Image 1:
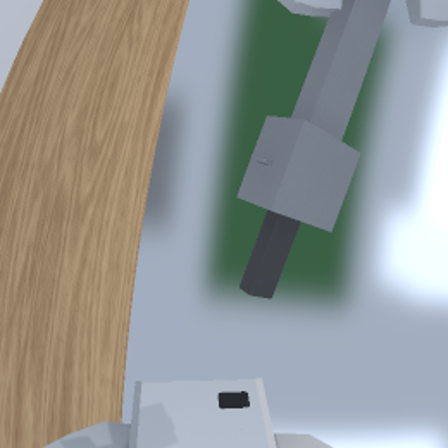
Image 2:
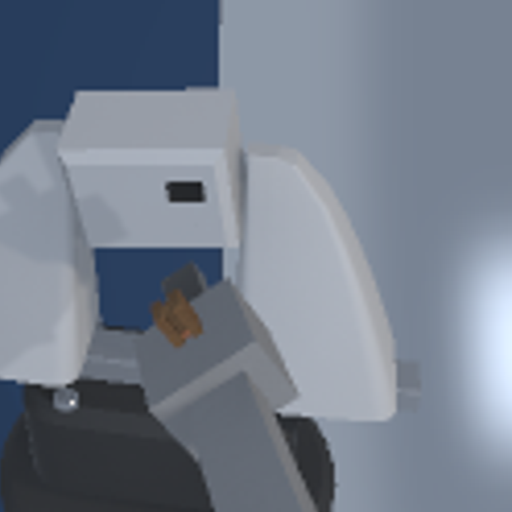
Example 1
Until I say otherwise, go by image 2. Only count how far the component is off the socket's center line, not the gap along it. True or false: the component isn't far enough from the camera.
True
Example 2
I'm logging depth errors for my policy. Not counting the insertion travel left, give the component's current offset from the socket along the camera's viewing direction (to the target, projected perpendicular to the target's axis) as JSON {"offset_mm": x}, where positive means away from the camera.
{"offset_mm": -5.2}
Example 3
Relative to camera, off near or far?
Near
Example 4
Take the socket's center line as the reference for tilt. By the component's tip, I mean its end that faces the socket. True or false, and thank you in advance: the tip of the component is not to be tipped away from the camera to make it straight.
True
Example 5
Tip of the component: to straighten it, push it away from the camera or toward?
Toward
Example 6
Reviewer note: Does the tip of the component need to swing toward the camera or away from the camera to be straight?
The tip needs to swing 22° toward the camera.
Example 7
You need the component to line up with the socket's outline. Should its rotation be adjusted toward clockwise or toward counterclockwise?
It should be adjusted toward clockwise.
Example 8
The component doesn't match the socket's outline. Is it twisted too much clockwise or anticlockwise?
anticlockwise
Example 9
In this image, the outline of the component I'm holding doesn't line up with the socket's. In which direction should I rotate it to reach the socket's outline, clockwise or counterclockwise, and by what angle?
Clockwise, 24°.
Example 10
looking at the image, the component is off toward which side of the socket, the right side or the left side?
the right side
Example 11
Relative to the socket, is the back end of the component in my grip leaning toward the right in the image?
Yes
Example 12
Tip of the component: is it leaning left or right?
Left.
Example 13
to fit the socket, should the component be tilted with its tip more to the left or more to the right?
right
